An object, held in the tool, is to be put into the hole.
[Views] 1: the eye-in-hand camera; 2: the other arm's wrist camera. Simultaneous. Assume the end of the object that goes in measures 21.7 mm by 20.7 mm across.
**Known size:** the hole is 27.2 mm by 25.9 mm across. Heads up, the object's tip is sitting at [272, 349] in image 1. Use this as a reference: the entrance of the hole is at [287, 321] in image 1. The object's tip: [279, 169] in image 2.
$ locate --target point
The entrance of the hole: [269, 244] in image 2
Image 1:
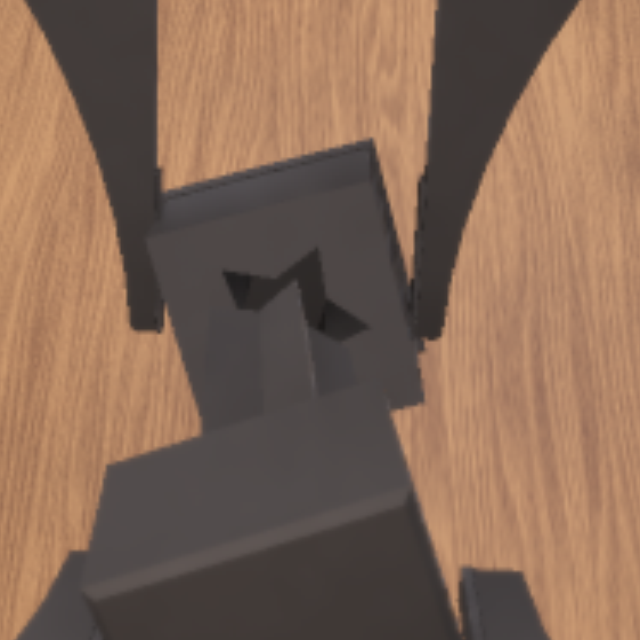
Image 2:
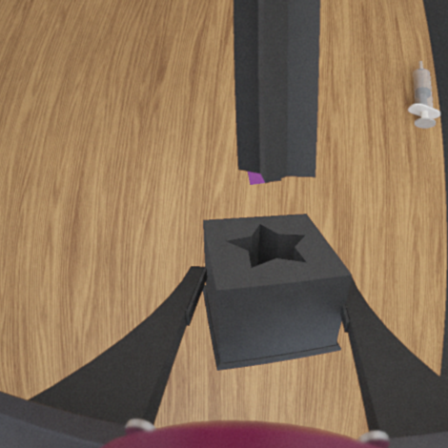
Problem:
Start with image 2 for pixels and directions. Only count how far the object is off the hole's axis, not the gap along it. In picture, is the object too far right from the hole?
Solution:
Yes
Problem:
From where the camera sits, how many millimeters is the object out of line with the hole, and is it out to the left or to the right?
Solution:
1.2 mm, to the right
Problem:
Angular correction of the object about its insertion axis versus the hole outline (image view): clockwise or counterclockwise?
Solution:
clockwise
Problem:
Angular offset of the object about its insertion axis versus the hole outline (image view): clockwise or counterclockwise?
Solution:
counterclockwise
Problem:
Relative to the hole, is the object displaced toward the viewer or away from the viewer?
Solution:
Toward the viewer
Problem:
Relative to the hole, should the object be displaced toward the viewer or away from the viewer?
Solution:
Away from the viewer
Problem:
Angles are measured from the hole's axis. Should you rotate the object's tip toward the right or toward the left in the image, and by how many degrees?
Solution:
Toward the left, 4°
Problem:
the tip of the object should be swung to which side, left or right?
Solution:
left
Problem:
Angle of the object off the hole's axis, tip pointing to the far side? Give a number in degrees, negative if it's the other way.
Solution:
0
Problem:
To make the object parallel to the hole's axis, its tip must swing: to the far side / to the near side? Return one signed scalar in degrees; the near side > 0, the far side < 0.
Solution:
0
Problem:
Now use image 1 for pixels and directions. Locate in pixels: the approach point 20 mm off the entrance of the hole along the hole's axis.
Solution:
[281, 362]
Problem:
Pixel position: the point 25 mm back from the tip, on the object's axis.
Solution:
[277, 411]
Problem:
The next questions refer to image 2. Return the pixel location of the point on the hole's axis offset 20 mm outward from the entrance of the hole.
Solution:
[274, 185]
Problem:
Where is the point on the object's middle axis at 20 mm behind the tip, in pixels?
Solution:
[279, 96]
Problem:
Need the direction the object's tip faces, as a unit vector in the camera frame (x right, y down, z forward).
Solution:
[-0.01, 0.88, 0.48]
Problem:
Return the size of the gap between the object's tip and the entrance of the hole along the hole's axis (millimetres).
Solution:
26.7 mm
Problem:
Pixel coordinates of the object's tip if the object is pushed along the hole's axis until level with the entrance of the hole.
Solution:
[273, 252]
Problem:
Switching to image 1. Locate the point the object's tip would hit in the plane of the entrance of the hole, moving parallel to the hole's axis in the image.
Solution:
[281, 296]
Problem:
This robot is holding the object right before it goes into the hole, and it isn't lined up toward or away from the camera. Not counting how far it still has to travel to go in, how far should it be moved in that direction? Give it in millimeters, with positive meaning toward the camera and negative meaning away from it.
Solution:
-4.2 mm
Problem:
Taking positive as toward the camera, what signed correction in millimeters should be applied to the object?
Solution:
-4.2 mm
